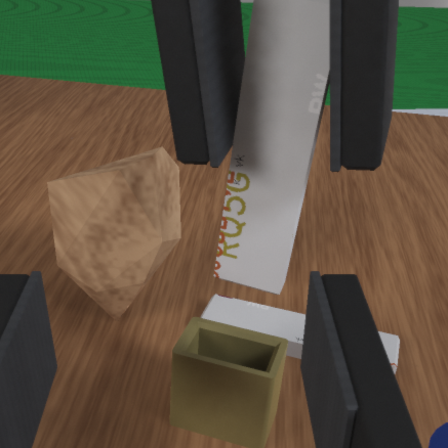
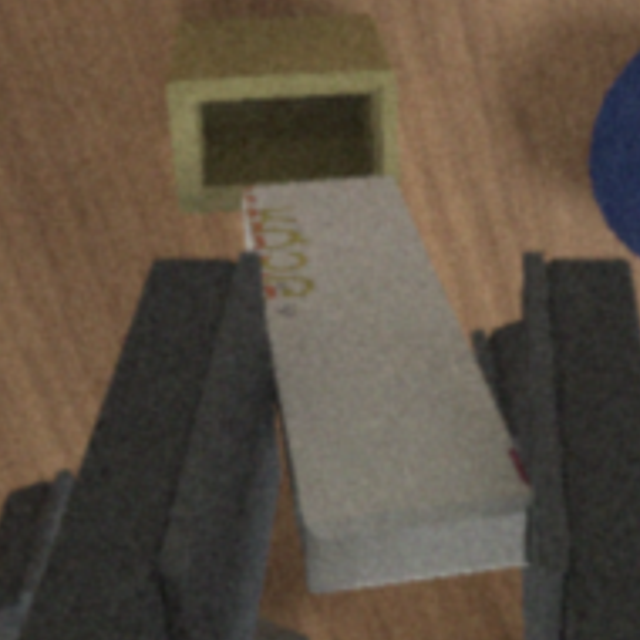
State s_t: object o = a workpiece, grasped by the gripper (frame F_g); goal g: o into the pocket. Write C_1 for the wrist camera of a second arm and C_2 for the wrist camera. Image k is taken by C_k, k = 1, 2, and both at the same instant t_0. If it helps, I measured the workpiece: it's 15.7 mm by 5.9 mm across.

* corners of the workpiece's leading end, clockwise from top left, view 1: (223, 270), (279, 285), (275, 294), (218, 278)
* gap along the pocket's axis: 19.7 mm
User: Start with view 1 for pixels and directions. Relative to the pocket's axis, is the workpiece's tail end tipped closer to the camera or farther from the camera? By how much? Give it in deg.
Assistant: 0.7° closer
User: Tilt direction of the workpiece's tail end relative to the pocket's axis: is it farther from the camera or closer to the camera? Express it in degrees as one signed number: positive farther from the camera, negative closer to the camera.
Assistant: -0.7
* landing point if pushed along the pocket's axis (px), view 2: (308, 141)
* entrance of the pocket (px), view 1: (231, 345)
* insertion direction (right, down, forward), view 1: [-0.06, 0.83, 0.56]
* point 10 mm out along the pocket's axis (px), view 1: (234, 313)
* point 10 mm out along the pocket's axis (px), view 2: (290, 173)
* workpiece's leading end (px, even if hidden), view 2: (318, 204)
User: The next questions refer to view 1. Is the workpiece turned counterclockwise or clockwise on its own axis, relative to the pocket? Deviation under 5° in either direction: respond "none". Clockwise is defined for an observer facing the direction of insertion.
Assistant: none
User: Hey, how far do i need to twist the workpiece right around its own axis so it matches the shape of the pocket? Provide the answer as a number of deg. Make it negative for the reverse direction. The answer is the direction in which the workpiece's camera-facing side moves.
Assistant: -0.2
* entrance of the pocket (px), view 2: (286, 143)
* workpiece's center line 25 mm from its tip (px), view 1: (267, 184)
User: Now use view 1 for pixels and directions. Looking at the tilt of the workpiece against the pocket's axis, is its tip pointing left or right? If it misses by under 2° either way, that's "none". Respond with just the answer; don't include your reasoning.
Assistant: left
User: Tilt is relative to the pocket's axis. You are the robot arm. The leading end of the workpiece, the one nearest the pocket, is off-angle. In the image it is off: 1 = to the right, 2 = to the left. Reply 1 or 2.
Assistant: 2
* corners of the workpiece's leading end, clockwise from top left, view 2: (250, 192), (383, 181), (384, 216), (253, 228)
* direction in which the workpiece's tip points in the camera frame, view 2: [-0.21, -0.44, 0.88]
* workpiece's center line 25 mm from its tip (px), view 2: (350, 309)
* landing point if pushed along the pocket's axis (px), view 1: (241, 347)
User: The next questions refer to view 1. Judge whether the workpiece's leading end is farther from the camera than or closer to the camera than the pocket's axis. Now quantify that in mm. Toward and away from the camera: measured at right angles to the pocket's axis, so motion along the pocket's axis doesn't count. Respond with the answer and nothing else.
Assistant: 0.5 mm closer
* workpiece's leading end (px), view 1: (249, 282)
